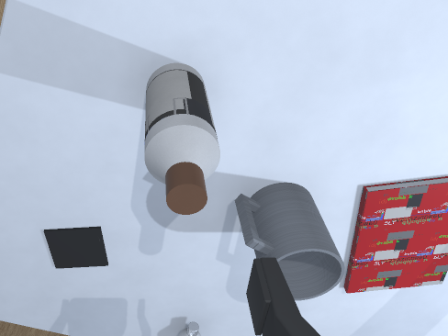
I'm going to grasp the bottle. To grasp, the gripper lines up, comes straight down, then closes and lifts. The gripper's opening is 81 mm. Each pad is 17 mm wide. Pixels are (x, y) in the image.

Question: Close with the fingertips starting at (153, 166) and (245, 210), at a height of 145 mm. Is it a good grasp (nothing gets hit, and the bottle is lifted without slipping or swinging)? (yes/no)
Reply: yes
